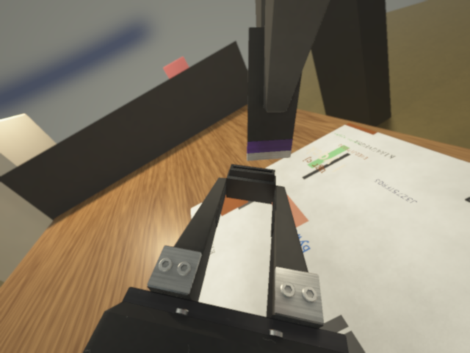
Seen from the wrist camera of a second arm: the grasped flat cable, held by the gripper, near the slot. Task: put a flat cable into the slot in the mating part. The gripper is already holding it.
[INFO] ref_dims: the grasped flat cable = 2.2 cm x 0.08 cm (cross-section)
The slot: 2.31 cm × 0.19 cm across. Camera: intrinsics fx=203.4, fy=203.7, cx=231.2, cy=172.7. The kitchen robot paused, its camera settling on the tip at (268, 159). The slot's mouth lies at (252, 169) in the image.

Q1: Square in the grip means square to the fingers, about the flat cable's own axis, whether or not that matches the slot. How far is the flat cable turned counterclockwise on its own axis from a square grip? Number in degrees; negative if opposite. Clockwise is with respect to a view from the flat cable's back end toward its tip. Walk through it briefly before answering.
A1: Across its tip, its midline runs from (247, 160) to (289, 157)
Square in the fingers, that would run from (247, 160) to (289, 157)
So it's rolled about 0°
=> 0
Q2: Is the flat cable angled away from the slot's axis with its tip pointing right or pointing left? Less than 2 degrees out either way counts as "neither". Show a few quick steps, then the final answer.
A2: Tip at (268, 159)
20 mm back along its center line: (271, 119)
If it were straight, that would be at (275, 121)
The difference has a component of 3.5 px left
At about 2.29 px/mm, that's 3.5 / 2.29 = 1.5 mm
Its back end leans asin(1.5 / 20) = 4° that way, so its tip points right
=> Right
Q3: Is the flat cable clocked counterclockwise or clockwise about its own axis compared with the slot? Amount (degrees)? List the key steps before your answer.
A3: Across its tip, its midline runs from (247, 160) to (289, 157)
Matched to the slot, that would run from (247, 157) to (291, 160)
So it's rolled about 16° counterclockwise
=> Counterclockwise, 16 degrees
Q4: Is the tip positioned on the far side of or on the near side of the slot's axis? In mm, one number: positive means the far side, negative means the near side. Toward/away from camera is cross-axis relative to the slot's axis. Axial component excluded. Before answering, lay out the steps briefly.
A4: Tip at (268, 159), slot at (252, 169)
Gap along the axis ≈ 16.3 mm
Pushed straight in, it lands at (264, 183)
Its miss has a component of 12.6 px to the near side
Scale that way ≈ 1.09 px/mm
Offset = 12.6 / 1.09 = 11.6 mm
=> -11.6
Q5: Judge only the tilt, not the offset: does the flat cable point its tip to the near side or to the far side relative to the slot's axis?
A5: Near side
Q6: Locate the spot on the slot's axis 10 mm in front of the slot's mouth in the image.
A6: (254, 155)
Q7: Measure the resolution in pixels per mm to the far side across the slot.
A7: 1.0
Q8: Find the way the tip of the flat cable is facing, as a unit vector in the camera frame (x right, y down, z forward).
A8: [0.03, 0.85, 0.52]
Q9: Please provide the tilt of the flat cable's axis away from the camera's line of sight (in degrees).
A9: 63 degrees
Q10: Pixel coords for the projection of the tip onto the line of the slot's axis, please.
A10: (255, 145)
